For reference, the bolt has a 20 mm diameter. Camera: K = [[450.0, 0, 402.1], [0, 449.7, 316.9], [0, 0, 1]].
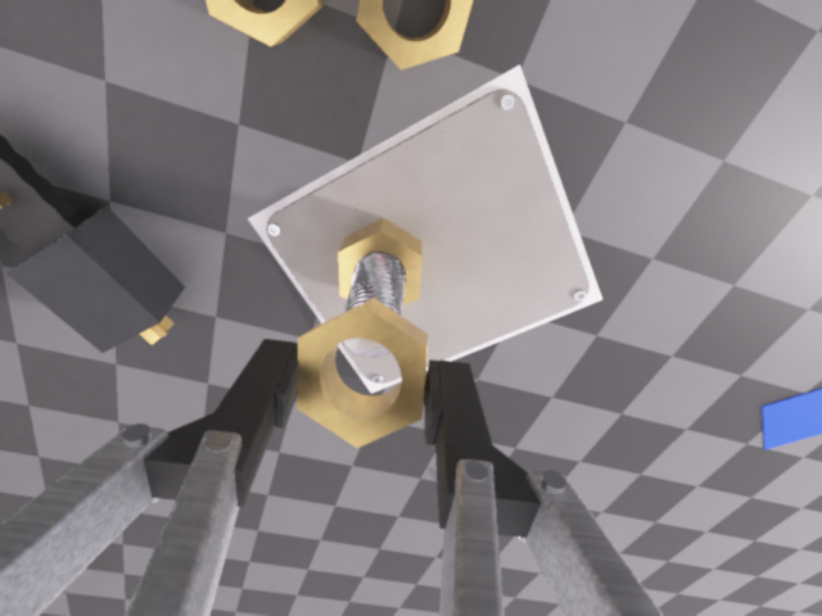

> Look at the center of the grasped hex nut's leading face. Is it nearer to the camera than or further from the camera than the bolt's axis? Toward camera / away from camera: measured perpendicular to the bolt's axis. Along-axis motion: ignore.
Further

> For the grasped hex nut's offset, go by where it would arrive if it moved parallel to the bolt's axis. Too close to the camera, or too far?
Too far.

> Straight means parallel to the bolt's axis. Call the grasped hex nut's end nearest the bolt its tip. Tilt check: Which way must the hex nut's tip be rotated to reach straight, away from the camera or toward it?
The tip must be rotated 19.7° toward the camera.

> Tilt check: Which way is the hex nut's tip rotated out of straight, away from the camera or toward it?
The tip is rotated 19.7° away from the camera.

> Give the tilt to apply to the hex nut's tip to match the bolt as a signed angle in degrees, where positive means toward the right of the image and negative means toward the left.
-6.8°

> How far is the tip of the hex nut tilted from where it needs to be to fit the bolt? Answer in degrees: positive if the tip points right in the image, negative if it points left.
+6.8°
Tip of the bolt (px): (369, 333)
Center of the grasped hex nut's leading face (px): (370, 361)
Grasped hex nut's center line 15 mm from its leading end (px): (361, 376)
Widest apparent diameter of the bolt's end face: 58 px
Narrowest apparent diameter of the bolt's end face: 49 px
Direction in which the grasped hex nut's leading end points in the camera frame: [0.09, -0.16, 0.98]
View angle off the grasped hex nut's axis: 17.2 degrees
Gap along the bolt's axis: 13 mm
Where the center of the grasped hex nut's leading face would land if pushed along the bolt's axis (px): (374, 337)
